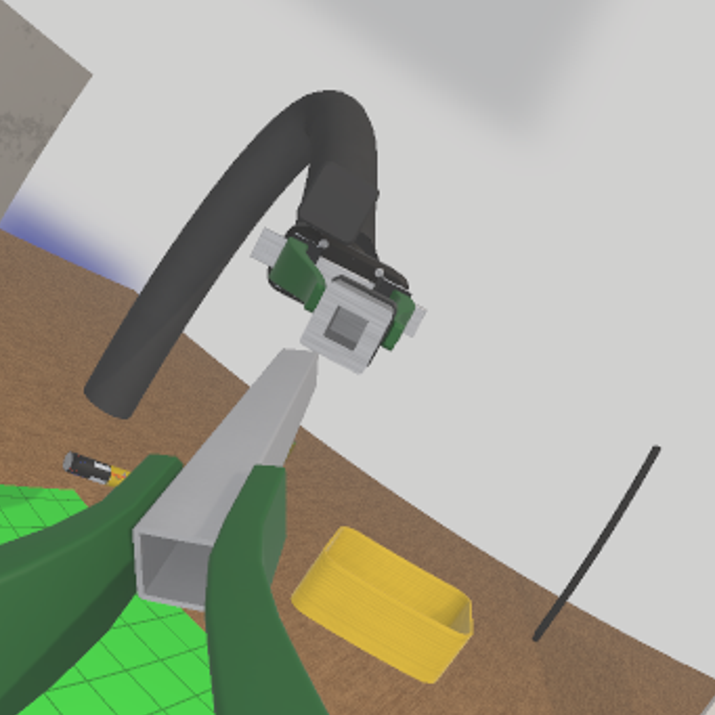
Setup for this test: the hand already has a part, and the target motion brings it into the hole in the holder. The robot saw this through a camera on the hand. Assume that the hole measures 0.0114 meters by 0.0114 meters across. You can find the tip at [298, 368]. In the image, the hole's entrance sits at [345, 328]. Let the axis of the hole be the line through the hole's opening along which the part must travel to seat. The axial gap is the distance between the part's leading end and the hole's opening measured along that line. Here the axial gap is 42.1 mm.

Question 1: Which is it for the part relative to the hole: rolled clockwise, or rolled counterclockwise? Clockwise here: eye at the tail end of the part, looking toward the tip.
counterclockwise
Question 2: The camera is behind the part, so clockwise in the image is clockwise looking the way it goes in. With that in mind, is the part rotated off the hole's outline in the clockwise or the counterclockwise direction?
It's rotated off in the counterclockwise direction.
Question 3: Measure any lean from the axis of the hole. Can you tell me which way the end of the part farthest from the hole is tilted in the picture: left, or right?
Right
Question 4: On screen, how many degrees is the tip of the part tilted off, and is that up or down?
3°, up
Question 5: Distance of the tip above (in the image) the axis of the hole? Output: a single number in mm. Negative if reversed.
-6.2
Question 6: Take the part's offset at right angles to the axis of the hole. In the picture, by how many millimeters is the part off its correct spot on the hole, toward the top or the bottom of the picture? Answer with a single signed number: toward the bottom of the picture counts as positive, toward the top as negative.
+6.2 mm
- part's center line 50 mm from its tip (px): [263, 427]
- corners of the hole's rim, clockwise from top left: [338, 305], [369, 321], [353, 351], [322, 335]
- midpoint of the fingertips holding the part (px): [220, 491]
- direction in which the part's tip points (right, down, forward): [0.00, 0.02, 1.00]
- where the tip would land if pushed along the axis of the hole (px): [319, 346]
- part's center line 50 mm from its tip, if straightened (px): [254, 413]
